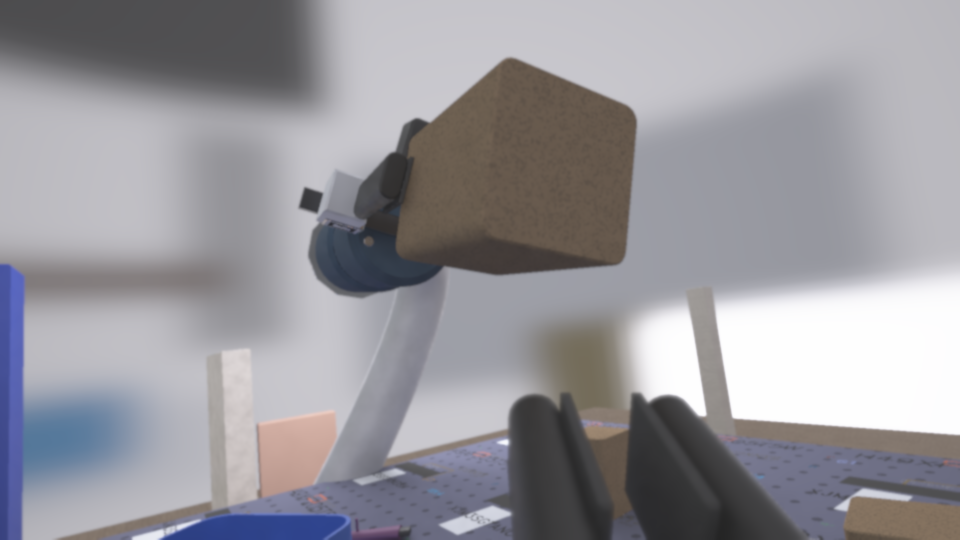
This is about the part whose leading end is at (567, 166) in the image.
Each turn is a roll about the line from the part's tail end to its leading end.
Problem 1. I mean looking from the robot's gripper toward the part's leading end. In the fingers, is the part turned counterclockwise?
No

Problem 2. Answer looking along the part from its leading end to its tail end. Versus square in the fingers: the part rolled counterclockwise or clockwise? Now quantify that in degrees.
Counterclockwise, 6°

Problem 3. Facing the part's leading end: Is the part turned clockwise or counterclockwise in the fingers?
Counterclockwise

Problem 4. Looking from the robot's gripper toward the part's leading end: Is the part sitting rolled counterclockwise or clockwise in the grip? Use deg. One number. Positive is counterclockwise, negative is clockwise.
-6
